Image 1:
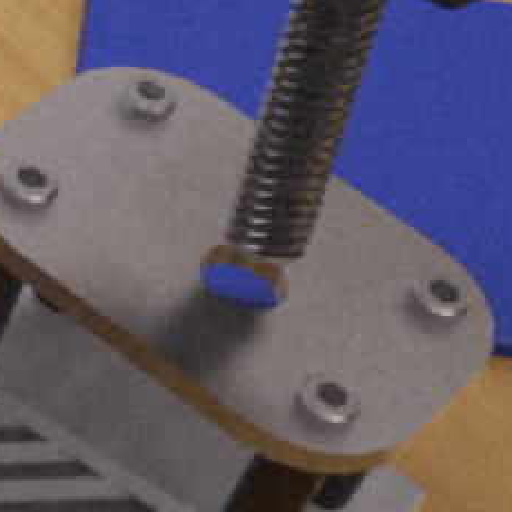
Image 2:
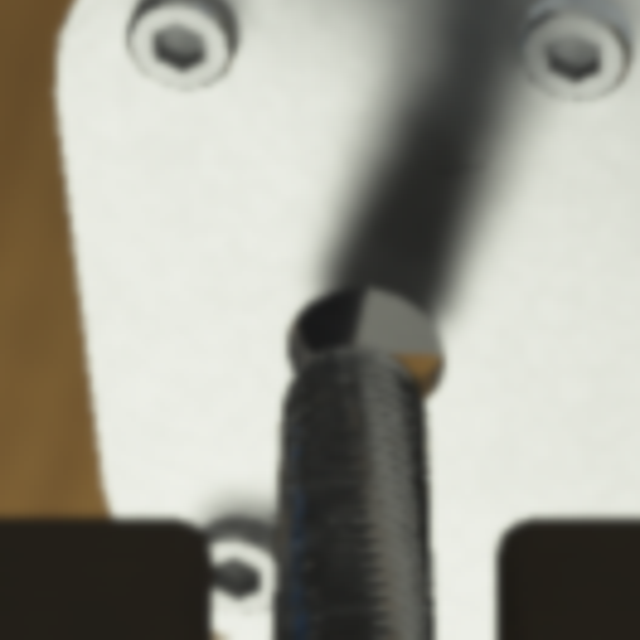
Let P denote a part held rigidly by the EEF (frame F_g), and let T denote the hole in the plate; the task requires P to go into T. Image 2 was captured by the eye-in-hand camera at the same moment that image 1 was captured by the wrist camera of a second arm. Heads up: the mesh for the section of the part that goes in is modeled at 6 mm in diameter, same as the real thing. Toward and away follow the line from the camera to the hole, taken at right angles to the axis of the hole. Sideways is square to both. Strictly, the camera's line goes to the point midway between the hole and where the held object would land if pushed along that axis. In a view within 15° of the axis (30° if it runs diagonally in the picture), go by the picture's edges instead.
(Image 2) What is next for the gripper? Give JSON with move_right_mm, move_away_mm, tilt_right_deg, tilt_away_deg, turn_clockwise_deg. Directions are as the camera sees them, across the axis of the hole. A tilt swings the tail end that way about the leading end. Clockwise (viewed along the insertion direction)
{"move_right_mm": -0.1, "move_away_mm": -0.1, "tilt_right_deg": -6, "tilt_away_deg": 14, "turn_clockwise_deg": 0}
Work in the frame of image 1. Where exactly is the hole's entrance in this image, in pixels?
[244, 276]
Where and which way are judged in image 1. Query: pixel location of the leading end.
[263, 244]
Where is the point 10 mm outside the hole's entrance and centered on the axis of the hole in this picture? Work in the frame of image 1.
[296, 177]
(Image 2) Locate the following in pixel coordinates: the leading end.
[353, 411]
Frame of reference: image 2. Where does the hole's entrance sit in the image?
[365, 354]
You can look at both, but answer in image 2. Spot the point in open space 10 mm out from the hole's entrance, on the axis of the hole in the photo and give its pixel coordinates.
[326, 518]
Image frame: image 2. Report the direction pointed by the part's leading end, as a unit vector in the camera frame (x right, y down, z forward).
[0.00, -0.23, 0.97]
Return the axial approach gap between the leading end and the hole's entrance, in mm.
3.4 mm
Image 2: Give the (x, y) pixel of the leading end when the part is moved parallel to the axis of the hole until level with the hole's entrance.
[366, 356]
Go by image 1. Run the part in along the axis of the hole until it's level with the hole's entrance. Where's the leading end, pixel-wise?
[245, 277]
